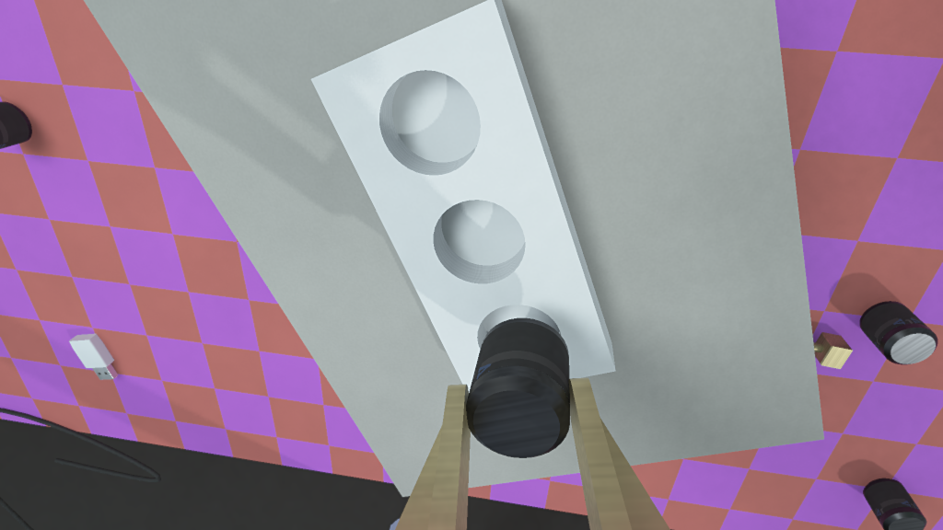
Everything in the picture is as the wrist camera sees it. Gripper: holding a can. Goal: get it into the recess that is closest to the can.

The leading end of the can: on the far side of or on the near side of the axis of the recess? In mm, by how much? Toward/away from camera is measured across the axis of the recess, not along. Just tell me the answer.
Near side, 5.5 mm
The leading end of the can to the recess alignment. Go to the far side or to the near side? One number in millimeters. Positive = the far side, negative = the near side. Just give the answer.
+5.5
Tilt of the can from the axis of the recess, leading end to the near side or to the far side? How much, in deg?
Far side, 4 degrees
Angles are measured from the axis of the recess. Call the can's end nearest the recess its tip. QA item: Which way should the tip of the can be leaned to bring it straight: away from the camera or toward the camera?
The tip should be leaned 4° toward the camera.
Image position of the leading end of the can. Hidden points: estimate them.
[524, 351]
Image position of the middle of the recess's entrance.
[519, 340]
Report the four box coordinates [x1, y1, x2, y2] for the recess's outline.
[477, 305, 561, 373]
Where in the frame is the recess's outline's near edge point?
[522, 305]
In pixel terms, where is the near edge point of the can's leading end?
[528, 321]
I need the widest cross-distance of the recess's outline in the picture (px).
85 px
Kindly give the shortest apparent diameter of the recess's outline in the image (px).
68 px
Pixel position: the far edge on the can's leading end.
[521, 379]
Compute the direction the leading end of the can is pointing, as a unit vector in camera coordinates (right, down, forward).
[0.16, -0.43, 0.89]
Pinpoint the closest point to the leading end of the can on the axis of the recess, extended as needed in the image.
[515, 367]
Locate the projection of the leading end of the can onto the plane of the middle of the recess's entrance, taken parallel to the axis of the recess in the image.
[527, 324]
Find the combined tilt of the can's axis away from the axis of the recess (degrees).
4 degrees
